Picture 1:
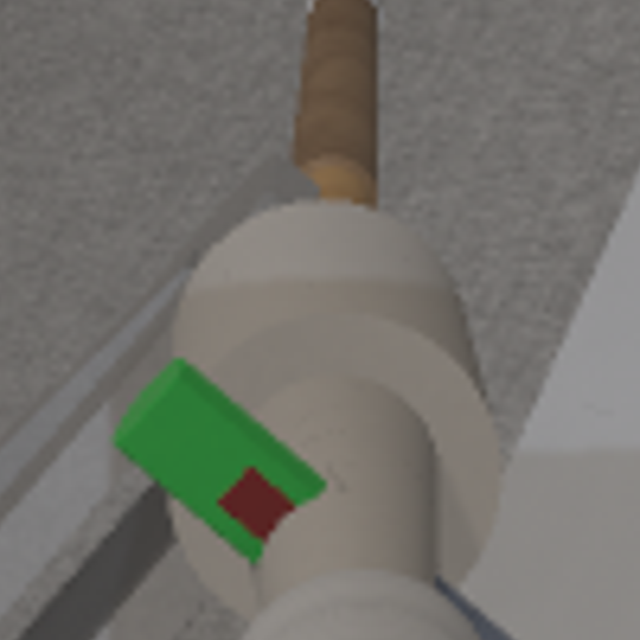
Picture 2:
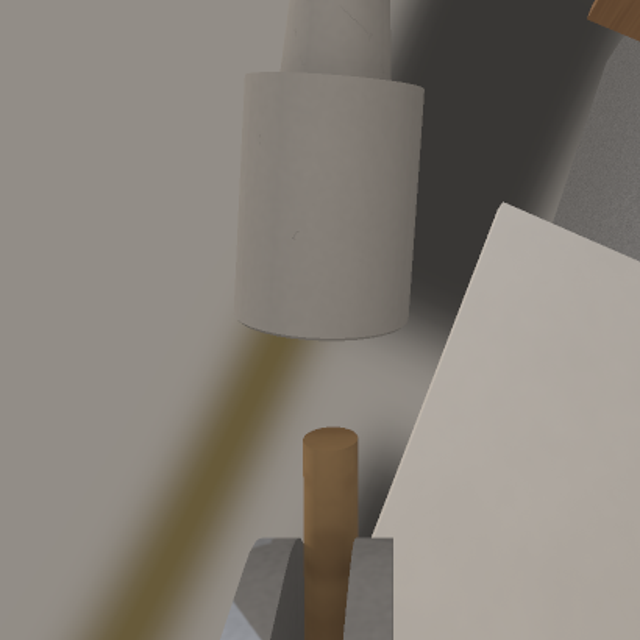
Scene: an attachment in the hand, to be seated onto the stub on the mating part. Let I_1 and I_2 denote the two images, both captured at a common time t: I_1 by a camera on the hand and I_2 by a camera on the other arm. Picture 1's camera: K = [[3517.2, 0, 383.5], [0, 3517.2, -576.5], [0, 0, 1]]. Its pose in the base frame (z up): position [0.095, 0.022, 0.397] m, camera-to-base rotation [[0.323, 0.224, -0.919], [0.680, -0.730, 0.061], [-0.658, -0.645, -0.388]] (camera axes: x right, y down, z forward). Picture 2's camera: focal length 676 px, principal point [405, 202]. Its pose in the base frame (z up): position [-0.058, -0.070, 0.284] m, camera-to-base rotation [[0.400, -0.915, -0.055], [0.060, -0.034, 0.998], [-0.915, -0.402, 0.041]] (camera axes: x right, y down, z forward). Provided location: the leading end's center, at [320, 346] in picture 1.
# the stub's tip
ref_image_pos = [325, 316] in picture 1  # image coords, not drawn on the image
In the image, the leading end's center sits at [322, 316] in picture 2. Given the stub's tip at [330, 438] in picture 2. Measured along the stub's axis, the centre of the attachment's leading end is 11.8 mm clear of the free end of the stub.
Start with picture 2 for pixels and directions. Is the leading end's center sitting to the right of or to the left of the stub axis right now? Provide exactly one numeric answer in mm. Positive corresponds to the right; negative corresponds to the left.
-1

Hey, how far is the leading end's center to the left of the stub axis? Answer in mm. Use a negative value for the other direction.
1

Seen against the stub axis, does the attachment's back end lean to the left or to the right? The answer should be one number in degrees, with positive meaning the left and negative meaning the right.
-4

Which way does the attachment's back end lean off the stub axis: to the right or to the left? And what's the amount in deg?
4° right

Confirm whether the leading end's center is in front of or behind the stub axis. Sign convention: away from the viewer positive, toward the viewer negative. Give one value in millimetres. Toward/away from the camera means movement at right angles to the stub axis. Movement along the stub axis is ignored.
1
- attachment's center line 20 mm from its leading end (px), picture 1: [333, 463]
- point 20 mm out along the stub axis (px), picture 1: [319, 409]
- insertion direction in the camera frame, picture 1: [0.00, 0.01, 1.00]
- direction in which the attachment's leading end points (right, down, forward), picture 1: [-0.05, -0.03, 1.00]
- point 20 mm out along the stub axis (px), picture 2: [329, 232]
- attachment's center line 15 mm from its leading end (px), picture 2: [331, 160]
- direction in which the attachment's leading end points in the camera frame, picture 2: [-0.07, 0.99, 0.09]
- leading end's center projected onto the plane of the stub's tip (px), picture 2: [322, 434]
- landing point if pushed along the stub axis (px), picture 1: [323, 295]

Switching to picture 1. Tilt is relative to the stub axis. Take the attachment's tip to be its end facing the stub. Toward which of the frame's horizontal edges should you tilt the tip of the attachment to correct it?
Toward the bottom edge

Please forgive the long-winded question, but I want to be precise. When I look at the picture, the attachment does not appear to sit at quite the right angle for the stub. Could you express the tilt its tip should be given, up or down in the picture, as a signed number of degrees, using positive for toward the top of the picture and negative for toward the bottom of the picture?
-2°
